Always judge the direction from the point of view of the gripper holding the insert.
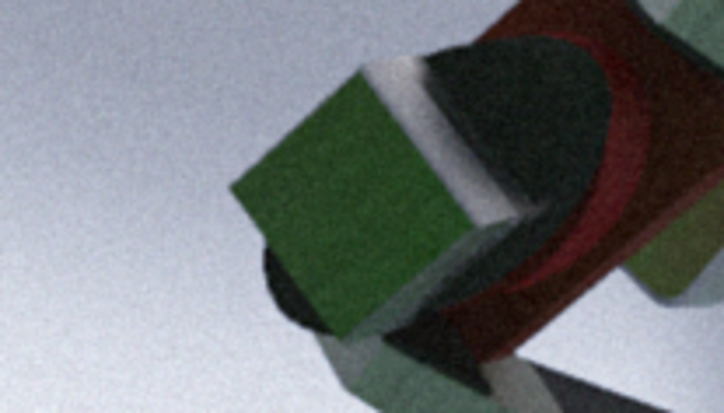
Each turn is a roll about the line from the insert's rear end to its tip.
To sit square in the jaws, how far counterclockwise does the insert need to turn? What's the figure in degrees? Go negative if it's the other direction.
-10.1
